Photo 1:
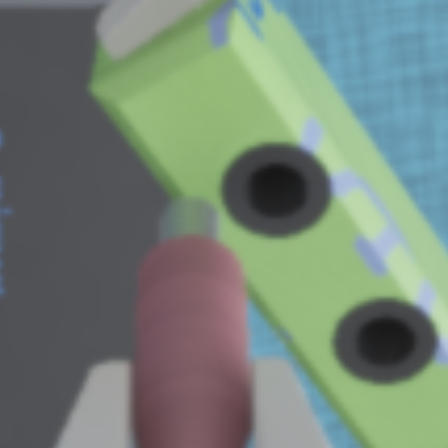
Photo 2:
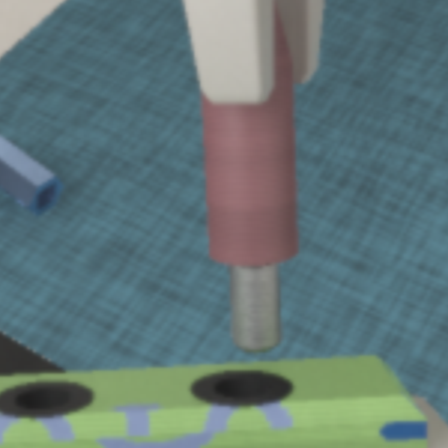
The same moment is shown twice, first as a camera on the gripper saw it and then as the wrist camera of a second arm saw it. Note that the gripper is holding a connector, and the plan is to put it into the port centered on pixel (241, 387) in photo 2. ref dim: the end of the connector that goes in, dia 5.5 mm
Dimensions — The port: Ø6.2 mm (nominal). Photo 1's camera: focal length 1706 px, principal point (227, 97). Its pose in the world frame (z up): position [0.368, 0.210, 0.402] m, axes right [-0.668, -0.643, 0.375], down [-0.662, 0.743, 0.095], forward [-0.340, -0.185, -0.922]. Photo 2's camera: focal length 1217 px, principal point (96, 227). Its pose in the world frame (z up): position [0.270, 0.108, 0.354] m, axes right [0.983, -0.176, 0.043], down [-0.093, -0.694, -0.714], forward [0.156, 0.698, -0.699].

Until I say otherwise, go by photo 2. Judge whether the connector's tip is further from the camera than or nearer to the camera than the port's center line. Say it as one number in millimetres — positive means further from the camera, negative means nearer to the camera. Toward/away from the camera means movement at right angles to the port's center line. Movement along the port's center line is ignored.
8
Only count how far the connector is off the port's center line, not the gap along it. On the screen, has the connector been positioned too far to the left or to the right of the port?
It has been positioned too far to the right.
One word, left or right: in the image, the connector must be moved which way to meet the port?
left
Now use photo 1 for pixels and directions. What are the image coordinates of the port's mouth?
(276, 190)
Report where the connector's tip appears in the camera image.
(190, 216)
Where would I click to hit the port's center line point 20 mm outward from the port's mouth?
(277, 311)
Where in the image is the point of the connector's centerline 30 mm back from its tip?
(192, 412)
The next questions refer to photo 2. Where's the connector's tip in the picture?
(257, 346)
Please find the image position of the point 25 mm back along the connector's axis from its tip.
(248, 126)
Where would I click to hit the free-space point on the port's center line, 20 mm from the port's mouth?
(235, 202)
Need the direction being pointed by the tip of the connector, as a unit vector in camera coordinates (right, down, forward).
[0.07, 0.96, 0.27]
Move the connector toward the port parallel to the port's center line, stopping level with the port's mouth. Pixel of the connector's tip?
(257, 361)
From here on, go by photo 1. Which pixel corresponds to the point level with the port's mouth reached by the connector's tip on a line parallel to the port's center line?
(191, 206)
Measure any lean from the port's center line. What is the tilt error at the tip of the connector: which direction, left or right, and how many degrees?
Left, 2°
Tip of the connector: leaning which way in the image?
Left
